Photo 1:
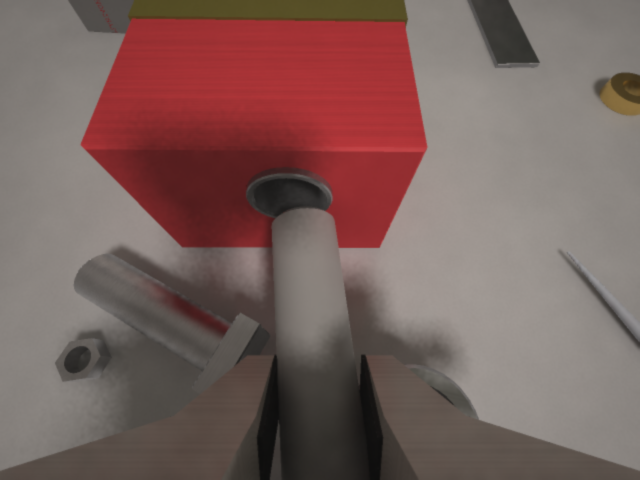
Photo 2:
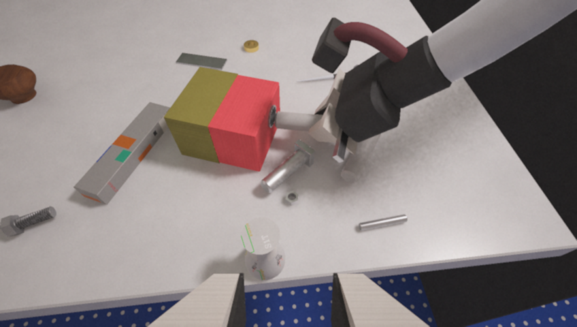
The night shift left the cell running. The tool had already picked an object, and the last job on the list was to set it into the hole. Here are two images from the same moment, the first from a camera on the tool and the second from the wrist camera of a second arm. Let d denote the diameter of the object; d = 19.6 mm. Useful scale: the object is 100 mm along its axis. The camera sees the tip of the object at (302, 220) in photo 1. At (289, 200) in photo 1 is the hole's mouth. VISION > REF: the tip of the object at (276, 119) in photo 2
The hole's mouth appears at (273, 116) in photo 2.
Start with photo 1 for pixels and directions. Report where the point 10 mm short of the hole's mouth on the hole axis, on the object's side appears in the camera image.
(288, 231)
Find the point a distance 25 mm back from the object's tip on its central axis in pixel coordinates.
(310, 297)
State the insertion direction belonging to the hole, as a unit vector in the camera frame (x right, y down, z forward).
[0.00, -0.91, 0.41]
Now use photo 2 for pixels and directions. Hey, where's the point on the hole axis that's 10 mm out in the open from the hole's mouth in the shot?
(281, 118)
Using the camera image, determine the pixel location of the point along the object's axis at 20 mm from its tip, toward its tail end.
(293, 121)
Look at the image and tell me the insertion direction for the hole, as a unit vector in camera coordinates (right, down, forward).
[-0.96, -0.22, 0.15]
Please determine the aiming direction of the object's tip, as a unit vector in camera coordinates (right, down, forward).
[-0.99, -0.11, 0.13]
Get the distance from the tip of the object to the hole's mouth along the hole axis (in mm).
2
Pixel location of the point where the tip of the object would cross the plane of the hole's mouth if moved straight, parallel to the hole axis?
(274, 119)
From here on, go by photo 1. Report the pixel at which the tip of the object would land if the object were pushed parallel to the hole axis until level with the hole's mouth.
(303, 214)
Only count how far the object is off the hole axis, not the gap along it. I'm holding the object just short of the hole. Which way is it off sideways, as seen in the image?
Right.
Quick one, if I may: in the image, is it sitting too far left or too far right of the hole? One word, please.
right
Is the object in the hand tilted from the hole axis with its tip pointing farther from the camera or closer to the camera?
farther
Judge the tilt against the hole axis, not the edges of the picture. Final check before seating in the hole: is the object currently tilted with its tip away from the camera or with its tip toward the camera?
It is tilted with its tip 3° away from the camera.
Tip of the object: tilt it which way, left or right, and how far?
6° to the right
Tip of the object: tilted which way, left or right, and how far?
6° to the left
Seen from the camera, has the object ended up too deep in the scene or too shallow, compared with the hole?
Too deep
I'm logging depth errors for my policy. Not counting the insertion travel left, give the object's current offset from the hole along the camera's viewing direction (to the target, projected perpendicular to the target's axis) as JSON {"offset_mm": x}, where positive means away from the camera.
{"offset_mm": 8}
